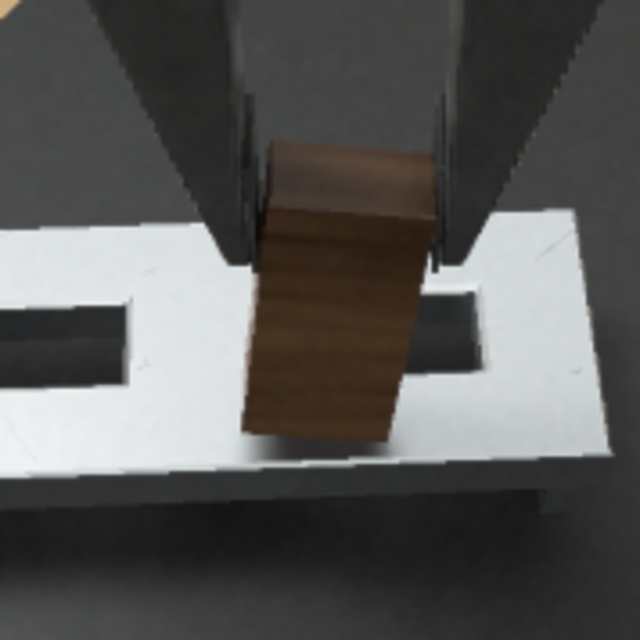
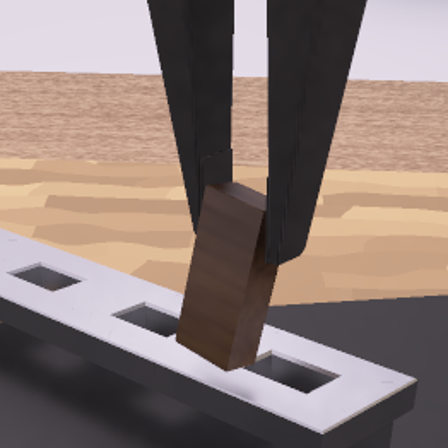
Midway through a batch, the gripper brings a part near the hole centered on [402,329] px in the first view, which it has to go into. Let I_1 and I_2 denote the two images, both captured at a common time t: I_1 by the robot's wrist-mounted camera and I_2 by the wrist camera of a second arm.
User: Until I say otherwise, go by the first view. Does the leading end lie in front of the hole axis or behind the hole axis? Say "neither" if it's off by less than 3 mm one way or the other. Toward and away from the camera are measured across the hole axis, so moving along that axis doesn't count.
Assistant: In front
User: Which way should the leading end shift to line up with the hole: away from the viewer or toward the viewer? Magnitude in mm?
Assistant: 12.3 mm away
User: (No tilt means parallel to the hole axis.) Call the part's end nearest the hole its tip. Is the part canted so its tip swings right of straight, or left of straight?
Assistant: Left
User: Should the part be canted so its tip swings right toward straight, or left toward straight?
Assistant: Right
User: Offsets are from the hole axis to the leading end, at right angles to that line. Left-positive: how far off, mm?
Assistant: 8.7 mm
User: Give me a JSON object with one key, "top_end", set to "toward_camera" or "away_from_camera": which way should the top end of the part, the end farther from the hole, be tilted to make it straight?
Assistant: {"top_end": "toward_camera"}
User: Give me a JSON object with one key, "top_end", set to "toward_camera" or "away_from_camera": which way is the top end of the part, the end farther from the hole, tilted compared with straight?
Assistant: {"top_end": "away_from_camera"}
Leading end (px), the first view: (314, 406)
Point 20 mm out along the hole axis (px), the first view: (407, 209)
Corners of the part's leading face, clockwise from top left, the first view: (243, 370), (385, 379), (387, 444), (240, 434)
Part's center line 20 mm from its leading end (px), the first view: (337, 267)
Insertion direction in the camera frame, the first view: [0.00, 0.57, 0.82]
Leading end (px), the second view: (214, 353)
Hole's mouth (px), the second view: (288, 370)
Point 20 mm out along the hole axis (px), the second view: (297, 274)
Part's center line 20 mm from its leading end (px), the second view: (235, 255)
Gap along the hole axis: 4.5 mm
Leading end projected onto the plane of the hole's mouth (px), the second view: (213, 374)
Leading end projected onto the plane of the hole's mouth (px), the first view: (315, 430)
